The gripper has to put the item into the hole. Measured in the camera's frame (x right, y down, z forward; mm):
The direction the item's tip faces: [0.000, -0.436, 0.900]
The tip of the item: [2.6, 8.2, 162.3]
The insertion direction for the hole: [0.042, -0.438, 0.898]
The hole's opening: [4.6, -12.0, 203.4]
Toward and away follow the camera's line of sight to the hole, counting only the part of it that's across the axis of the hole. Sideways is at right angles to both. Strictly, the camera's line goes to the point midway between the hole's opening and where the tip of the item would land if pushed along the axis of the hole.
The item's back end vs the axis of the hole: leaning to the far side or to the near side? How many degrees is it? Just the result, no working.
0 deg
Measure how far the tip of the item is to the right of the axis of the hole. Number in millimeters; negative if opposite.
0
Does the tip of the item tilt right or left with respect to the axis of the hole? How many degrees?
left, 2 deg
